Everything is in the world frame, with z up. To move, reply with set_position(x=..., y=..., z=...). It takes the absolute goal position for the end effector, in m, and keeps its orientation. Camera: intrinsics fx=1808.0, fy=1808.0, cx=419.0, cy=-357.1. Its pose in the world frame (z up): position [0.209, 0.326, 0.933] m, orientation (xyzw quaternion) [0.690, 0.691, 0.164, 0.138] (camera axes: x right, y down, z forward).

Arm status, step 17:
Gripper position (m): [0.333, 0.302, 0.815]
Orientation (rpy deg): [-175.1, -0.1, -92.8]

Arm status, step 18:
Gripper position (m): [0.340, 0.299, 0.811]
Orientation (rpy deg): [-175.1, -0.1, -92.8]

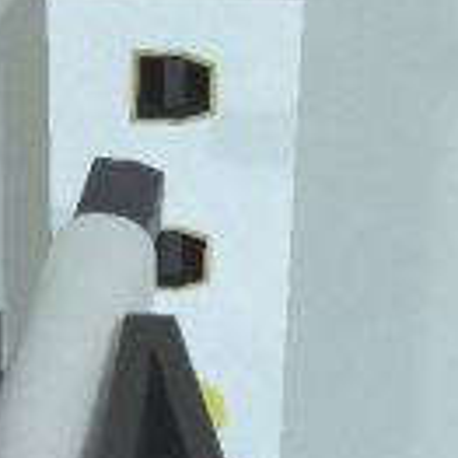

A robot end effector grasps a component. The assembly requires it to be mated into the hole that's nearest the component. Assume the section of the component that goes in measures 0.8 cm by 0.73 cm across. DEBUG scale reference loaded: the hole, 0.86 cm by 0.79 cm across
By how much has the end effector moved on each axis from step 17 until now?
[0.007, -0.003, -0.004]
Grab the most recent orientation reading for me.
[-175.1, -0.1, -92.8]
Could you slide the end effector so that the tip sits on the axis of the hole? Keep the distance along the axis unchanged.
set_position(x=0.336, y=0.303, z=0.811)
